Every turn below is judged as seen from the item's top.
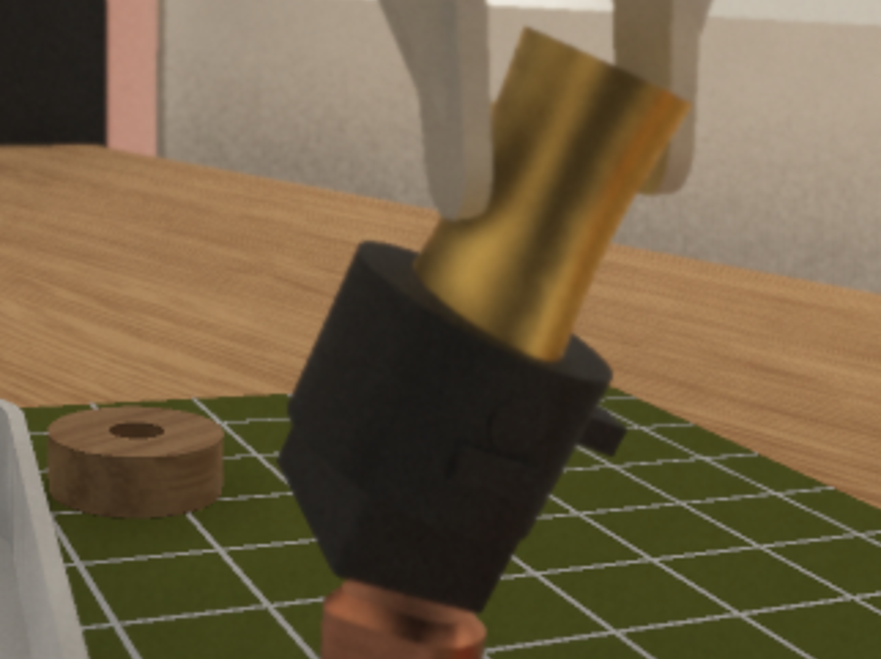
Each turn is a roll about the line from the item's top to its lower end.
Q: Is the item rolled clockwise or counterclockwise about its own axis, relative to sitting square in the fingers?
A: Clockwise
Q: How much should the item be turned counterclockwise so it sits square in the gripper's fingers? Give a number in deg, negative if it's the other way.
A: +2.7
